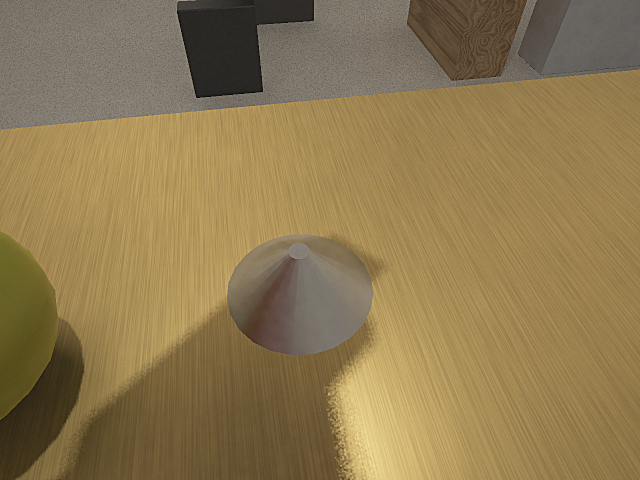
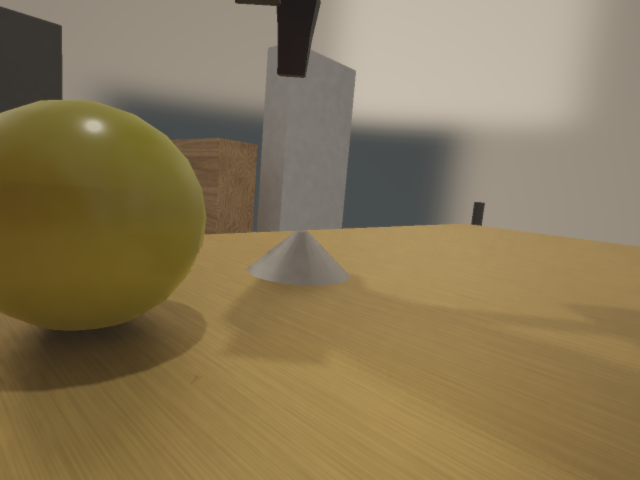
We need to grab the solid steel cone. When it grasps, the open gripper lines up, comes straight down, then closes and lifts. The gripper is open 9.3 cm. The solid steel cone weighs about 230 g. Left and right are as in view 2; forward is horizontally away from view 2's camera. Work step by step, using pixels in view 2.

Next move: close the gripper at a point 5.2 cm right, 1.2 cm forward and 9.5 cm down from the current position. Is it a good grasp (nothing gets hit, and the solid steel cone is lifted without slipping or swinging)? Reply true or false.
Open fingertips: (362, 250) and (355, 228)
Their height above the table: 2.5 cm
Way in: clear.
Between the pads: nothing. They close 2.0 cm short of it.
Answer: false
